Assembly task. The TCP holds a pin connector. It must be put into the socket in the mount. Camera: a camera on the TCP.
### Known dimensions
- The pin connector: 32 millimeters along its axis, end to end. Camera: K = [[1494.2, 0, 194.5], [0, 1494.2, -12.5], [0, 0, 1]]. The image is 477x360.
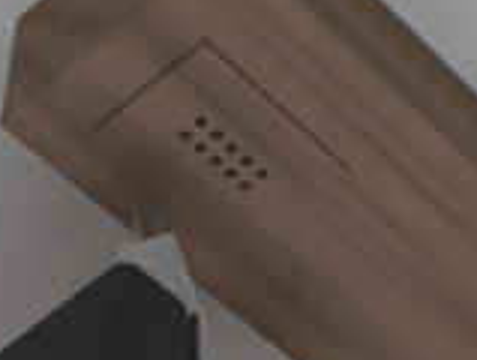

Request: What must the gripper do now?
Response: Turn the pin connector 27° counterclockwise, as seen from its tail end. Move the pin connector 7.0 mm right and 6.6 mm towards the camera. Then guide it straight in.
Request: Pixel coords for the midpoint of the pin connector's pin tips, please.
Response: (164, 247)
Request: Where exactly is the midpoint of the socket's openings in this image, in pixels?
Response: (223, 155)
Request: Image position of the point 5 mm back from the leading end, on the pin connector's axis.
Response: (164, 277)
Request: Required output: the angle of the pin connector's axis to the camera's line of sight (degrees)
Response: 40°
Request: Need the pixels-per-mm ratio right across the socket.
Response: 8.7
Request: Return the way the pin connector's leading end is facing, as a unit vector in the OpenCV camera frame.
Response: [-0.02, -0.50, 0.86]
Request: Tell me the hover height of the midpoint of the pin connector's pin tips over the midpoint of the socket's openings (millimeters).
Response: 8.1 mm
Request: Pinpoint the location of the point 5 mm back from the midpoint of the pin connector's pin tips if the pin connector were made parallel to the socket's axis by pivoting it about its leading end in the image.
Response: (164, 277)
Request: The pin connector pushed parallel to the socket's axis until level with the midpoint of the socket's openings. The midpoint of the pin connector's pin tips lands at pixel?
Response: (164, 202)
